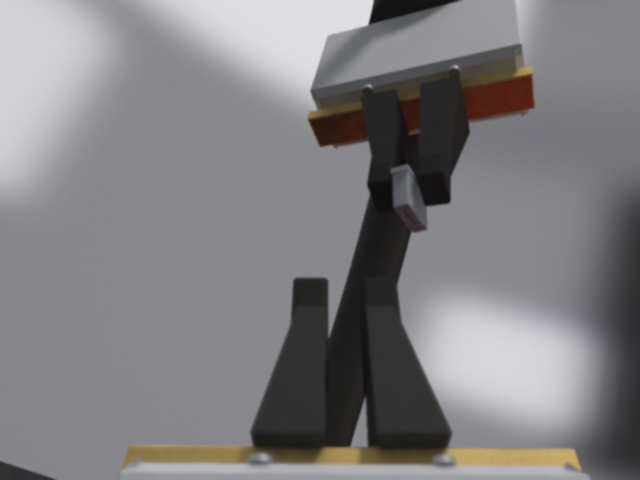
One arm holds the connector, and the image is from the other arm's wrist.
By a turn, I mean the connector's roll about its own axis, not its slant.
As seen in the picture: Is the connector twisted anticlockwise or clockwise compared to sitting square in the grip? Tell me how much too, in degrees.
Anticlockwise, 8.0°

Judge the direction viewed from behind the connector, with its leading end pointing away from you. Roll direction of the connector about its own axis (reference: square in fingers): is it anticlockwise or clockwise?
Clockwise

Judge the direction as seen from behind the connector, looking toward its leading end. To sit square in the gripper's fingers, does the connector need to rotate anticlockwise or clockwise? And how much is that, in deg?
Anticlockwise, 8.0°

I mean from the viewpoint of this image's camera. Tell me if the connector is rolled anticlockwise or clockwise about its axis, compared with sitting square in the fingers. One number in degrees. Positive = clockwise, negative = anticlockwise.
-8.0
